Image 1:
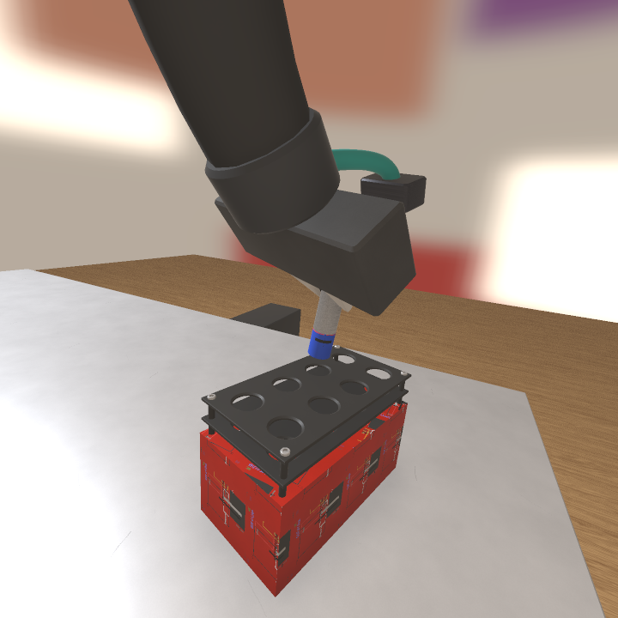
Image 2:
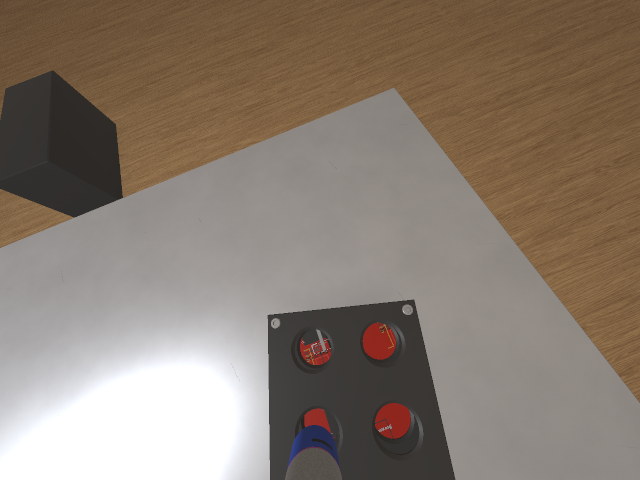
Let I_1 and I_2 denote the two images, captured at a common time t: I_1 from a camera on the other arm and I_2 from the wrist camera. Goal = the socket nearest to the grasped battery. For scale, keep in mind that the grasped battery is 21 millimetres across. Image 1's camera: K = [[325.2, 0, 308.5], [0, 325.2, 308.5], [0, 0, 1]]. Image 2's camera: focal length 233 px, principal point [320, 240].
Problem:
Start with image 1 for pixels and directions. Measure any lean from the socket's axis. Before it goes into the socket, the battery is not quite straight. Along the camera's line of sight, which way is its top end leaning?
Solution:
Toward the camera

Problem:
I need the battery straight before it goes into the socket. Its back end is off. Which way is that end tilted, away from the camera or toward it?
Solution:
Toward the camera.

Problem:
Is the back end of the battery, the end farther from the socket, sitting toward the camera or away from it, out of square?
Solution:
Toward the camera

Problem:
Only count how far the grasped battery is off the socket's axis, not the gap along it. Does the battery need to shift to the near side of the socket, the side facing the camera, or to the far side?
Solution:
far

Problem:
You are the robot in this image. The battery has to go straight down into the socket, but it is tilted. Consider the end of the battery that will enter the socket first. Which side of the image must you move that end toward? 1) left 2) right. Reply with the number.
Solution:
2

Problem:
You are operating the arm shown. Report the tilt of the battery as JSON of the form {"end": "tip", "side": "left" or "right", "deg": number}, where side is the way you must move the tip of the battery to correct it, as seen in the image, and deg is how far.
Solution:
{"end": "tip", "side": "right", "deg": 7}

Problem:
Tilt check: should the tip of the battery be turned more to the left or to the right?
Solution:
right
